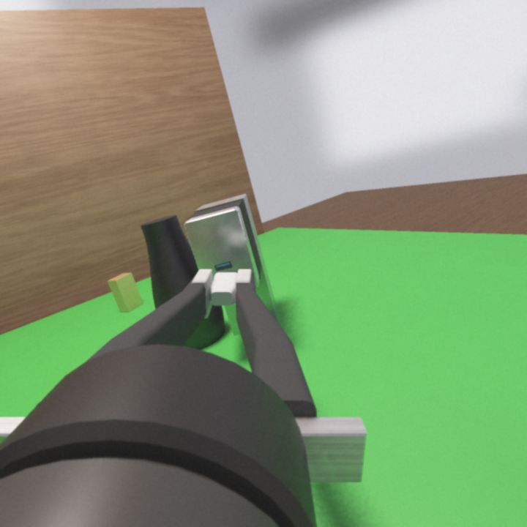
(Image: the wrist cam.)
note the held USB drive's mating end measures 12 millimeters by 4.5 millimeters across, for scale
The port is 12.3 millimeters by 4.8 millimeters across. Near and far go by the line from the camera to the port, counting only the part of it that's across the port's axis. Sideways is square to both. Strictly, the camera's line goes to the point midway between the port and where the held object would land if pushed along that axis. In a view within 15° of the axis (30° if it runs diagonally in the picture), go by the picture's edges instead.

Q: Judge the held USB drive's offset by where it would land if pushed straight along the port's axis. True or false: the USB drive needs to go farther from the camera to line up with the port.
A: True

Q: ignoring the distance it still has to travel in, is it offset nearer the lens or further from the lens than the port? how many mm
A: nearer the lens, 6.4 mm

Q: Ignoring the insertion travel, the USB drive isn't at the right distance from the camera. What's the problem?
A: It's too close to the camera.

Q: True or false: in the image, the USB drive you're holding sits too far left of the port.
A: False

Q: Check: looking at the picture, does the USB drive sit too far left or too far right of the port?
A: Too far right

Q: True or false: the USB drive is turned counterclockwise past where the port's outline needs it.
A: False

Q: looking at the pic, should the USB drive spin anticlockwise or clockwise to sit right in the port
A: anticlockwise
